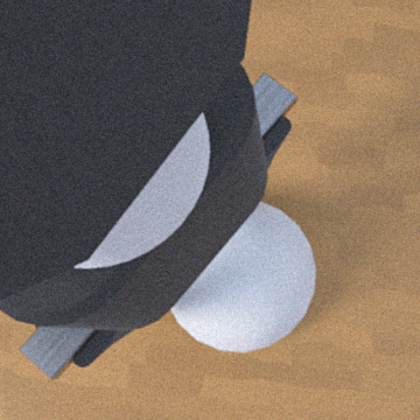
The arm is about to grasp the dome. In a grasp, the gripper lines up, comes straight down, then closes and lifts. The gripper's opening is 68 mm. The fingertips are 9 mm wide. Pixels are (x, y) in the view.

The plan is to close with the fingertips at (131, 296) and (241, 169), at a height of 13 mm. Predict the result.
It slips out as the fingers close.
